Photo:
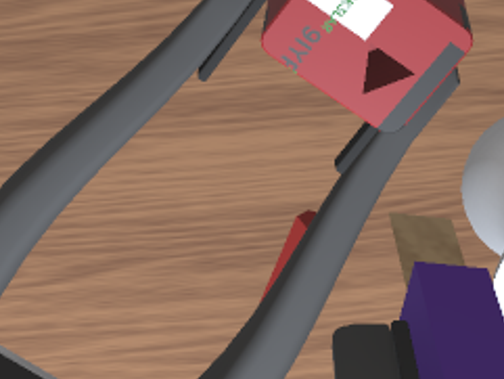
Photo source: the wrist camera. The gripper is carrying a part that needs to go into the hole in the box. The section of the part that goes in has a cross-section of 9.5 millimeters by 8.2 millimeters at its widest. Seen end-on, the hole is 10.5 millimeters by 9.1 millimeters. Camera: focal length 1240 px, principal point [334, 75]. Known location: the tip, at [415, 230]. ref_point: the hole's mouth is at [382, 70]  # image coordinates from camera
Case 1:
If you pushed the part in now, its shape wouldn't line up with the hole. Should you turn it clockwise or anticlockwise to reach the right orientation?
Turn it clockwise.
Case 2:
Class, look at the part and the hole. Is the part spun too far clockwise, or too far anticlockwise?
anticlockwise
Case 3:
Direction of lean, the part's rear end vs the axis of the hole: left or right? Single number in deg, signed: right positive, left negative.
6
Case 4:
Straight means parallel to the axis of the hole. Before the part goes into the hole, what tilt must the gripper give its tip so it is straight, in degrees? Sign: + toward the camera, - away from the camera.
-5°
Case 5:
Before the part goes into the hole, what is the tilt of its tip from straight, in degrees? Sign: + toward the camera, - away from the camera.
+5°
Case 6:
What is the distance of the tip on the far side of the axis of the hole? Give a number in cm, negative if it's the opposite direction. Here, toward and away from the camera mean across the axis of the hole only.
0.37
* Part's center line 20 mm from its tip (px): [438, 317]
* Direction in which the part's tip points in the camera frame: [-0.09, -0.47, 0.88]
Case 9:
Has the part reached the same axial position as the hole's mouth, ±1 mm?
No
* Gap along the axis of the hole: 5.08 cm
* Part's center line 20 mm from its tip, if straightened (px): [422, 308]
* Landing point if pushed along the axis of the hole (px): [402, 87]
